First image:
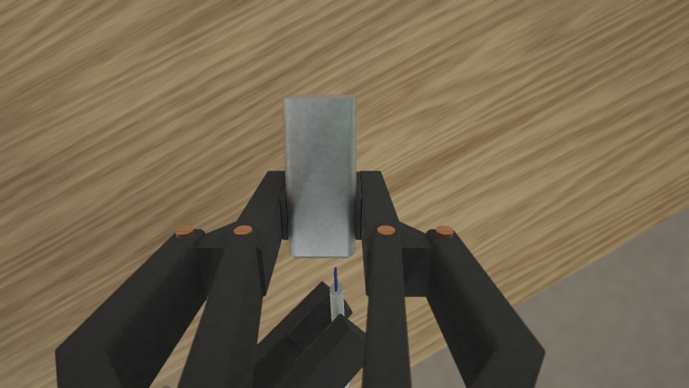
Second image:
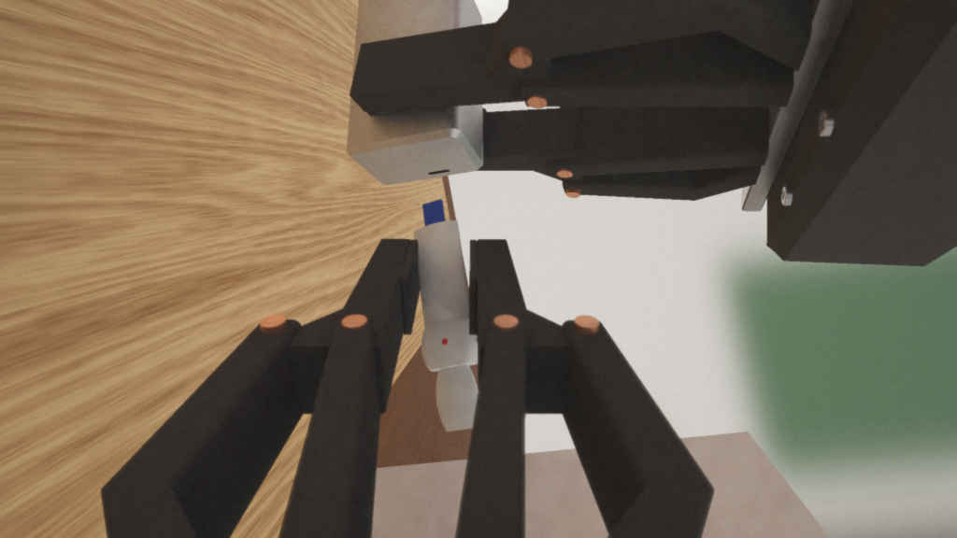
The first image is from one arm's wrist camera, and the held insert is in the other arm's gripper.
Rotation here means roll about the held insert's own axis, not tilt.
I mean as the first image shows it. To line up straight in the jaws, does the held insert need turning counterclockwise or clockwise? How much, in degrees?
Counterclockwise, 21°
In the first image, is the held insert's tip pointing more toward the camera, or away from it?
Toward
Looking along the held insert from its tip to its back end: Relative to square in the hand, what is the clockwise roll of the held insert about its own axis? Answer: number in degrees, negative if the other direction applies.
21
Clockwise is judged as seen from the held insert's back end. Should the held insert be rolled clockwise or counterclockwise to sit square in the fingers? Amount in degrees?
Clockwise, 21°
